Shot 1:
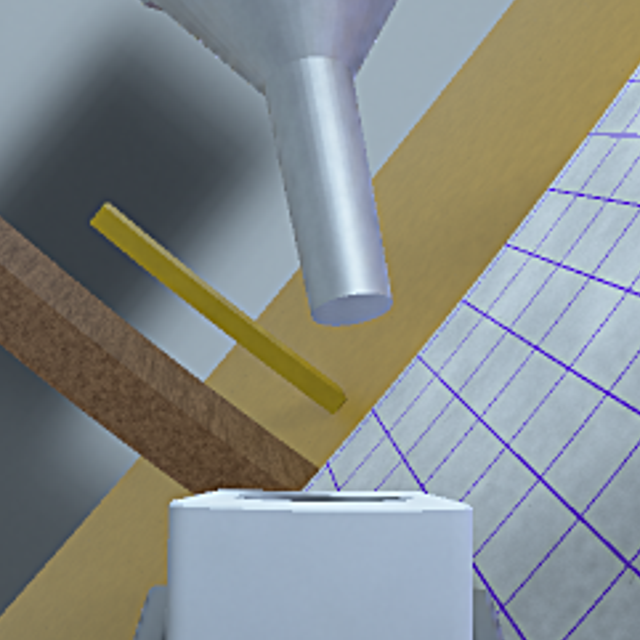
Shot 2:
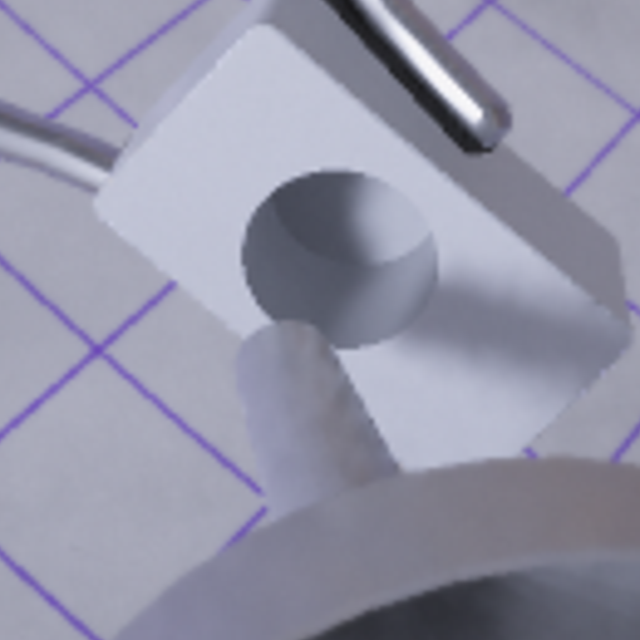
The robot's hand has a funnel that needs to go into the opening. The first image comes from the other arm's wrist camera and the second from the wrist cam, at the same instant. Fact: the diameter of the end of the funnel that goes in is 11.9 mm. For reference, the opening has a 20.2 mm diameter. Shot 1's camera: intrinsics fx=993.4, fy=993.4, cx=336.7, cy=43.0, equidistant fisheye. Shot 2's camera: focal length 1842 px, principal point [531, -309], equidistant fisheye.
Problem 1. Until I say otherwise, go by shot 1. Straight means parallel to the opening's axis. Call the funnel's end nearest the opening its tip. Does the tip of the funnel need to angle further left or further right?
Further left

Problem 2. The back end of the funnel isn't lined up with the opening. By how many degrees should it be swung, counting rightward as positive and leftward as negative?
+10°

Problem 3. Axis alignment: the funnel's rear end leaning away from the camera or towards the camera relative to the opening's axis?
away

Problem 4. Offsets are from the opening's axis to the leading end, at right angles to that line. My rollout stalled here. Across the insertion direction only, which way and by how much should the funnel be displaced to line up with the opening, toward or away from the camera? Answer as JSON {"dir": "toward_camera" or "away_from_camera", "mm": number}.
{"dir": "away_from_camera", "mm": 1.3}

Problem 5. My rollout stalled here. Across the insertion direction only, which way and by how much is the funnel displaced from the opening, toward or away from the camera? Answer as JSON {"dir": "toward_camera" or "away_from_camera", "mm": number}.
{"dir": "toward_camera", "mm": 1.3}

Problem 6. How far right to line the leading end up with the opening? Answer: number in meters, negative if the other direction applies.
-0.0032

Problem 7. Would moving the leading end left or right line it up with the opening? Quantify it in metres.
0.0032 m left
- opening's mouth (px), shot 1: [323, 498]
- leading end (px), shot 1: [352, 310]
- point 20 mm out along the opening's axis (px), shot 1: [324, 327]
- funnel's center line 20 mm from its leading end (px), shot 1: [323, 163]
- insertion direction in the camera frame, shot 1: [-0.01, 0.91, -0.41]
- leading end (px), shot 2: [285, 366]
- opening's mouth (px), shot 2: [339, 261]
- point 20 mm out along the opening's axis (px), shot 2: [320, 345]
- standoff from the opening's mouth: 0.0219 m
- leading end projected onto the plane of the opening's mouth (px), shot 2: [309, 273]
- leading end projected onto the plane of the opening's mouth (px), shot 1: [351, 499]
